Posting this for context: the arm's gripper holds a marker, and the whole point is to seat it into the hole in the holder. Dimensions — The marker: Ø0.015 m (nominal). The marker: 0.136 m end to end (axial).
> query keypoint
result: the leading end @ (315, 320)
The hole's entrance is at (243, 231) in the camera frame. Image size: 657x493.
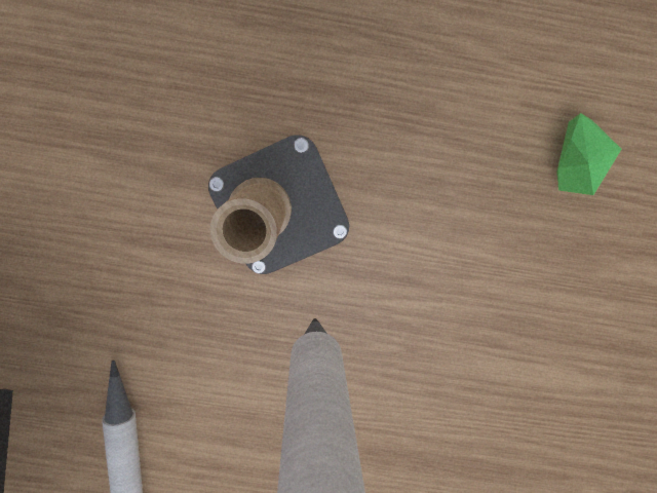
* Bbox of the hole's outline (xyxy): [221, 209, 265, 253]
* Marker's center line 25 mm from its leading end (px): (316, 348)
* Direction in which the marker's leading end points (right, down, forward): [-0.03, -0.19, 0.98]
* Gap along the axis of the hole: 3 mm
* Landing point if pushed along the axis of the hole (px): (315, 316)
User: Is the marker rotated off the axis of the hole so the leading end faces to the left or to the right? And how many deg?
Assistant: 0 degrees
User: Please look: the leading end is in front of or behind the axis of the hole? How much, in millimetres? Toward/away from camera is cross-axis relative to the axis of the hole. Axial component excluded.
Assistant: 24 mm behind
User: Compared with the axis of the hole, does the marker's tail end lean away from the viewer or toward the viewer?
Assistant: Toward
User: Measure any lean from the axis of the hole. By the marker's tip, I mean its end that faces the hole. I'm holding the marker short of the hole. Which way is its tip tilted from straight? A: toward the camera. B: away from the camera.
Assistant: B
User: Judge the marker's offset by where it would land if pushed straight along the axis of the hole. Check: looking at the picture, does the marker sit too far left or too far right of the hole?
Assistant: Too far right
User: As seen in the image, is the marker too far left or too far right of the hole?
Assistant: Too far right
